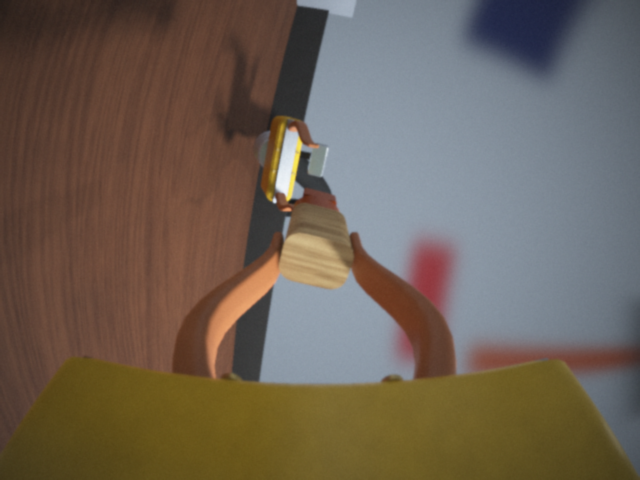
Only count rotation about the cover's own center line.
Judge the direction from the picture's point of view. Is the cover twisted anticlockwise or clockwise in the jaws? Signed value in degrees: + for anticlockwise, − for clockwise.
-15
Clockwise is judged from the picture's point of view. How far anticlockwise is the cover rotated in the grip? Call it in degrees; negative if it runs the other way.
-15
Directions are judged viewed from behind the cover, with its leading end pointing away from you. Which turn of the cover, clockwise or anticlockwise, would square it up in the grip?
anticlockwise
